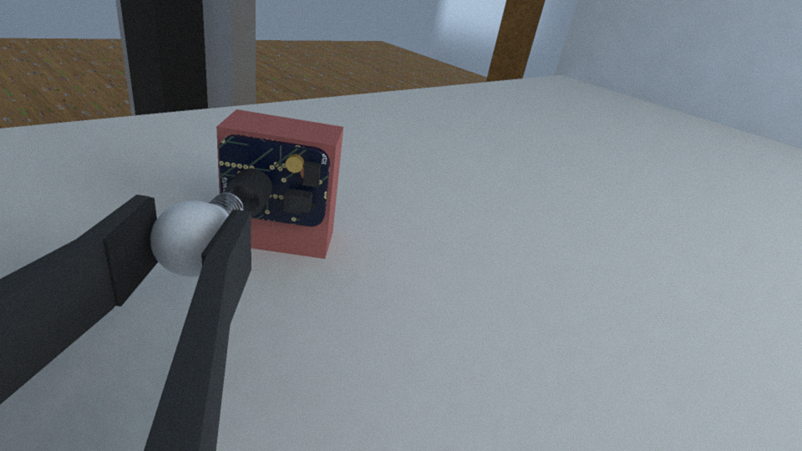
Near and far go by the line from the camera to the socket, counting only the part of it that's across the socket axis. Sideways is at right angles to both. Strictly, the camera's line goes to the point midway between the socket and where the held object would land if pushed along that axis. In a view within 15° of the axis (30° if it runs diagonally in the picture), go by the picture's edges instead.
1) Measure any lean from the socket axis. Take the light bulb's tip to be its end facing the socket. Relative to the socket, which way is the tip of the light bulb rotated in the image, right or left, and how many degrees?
Right, 6.1 degrees
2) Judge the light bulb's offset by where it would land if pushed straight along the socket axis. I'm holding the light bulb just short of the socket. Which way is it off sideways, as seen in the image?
Left.
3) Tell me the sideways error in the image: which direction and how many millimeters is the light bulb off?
Left, 3.1 mm
